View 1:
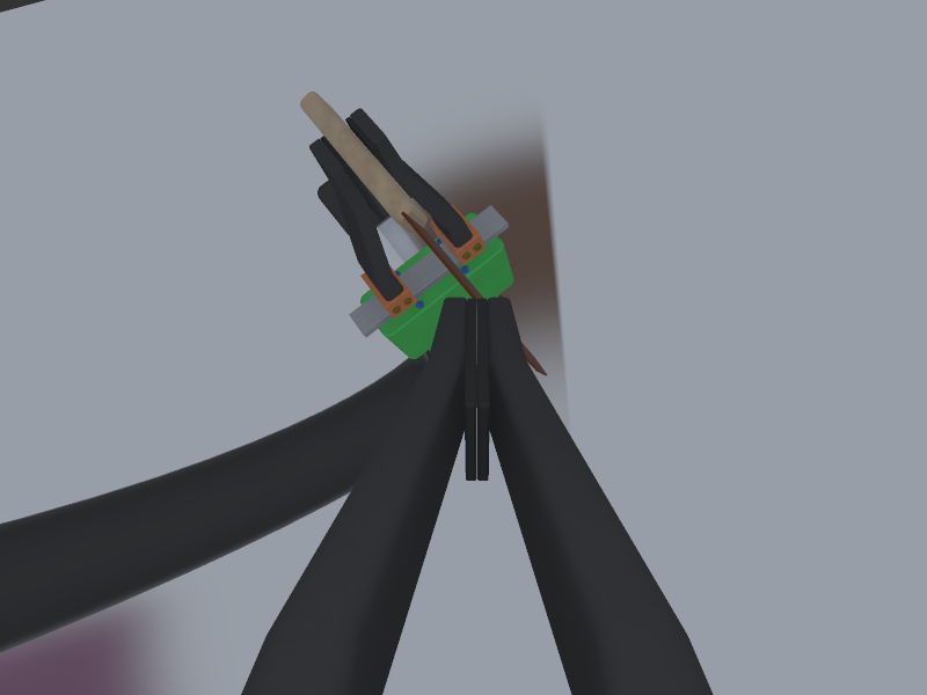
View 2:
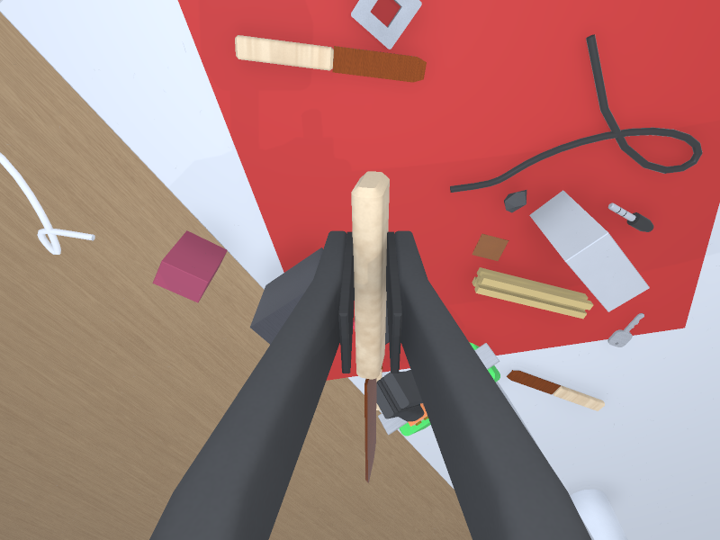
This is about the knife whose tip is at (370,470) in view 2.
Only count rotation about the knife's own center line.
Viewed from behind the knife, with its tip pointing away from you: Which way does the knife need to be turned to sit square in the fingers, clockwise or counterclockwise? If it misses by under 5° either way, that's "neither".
counterclockwise

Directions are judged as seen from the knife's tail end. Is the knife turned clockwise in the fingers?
yes
